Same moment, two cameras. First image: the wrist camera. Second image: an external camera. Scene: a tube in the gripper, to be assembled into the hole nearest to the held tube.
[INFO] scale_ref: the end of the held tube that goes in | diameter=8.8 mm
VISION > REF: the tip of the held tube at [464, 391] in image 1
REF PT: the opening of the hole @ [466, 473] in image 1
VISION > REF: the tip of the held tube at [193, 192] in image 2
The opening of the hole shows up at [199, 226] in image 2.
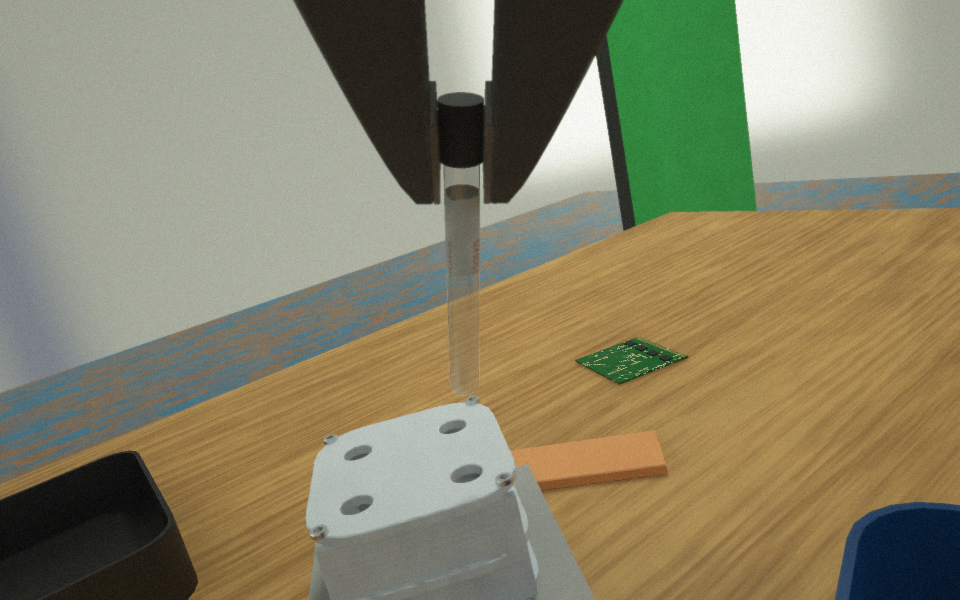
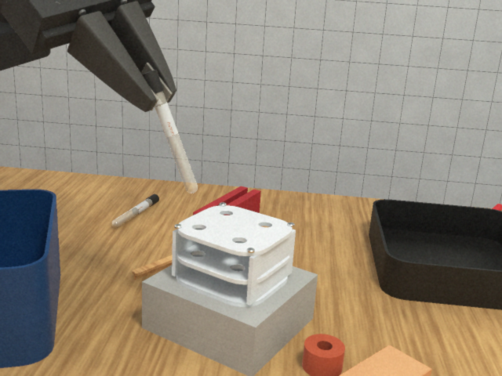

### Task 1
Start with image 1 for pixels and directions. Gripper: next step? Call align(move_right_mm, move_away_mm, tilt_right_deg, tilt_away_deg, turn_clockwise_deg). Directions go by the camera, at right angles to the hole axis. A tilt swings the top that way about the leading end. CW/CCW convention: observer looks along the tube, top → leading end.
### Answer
align(-5.4, 1.7, -9, 20, 0)
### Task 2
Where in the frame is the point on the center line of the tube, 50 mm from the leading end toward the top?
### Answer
[462, 245]
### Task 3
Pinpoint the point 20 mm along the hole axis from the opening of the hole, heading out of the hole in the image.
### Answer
[452, 415]
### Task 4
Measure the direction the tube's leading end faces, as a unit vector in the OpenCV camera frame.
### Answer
[0.00, 0.83, 0.56]
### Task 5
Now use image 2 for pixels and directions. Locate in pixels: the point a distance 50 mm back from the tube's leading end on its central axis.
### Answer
[168, 125]
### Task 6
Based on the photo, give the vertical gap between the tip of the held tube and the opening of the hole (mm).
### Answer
27.3 mm
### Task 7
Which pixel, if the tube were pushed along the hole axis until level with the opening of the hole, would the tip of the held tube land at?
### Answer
[192, 228]
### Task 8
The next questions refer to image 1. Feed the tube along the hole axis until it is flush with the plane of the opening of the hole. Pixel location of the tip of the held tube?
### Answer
[483, 471]
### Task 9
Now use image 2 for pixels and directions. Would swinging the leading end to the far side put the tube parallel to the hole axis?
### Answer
yes
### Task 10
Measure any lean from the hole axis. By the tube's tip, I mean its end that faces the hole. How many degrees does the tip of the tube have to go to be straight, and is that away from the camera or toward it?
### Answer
5°, away from the camera
